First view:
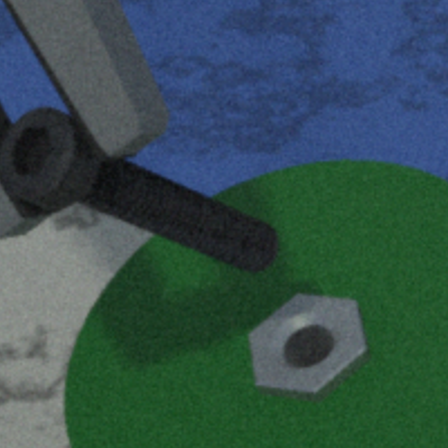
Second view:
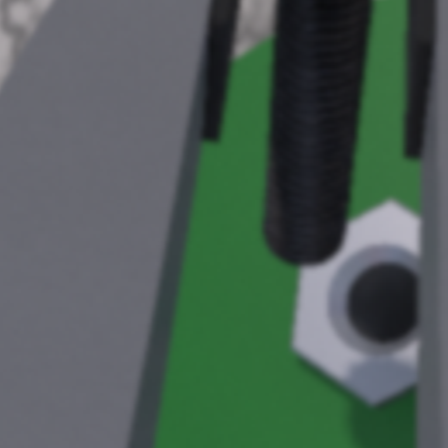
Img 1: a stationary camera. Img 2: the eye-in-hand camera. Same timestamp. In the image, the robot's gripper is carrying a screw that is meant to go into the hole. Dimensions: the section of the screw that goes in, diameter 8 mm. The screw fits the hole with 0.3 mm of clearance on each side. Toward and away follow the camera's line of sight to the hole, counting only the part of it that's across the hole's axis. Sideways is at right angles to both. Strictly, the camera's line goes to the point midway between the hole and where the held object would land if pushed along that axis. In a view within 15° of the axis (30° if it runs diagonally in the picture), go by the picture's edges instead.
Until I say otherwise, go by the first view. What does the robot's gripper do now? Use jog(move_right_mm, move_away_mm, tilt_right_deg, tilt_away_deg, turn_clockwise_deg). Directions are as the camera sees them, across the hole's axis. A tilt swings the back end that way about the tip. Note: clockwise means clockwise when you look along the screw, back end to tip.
jog(0.2, 1.0, 23, 17, 0)
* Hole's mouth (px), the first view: [305, 340]
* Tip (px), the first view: [258, 248]
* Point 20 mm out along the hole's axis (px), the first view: [265, 258]
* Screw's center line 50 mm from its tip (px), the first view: [45, 156]
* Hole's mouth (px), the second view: [380, 299]
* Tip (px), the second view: [304, 233]
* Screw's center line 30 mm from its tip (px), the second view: [321, 34]
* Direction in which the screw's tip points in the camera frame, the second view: [-0.05, 0.61, 0.79]
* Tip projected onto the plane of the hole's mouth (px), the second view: [381, 289]
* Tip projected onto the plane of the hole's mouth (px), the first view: [306, 344]
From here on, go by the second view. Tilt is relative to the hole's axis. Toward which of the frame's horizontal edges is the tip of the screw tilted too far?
Toward the bottom edge
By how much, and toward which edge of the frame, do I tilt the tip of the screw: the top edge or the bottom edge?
18° toward the top edge
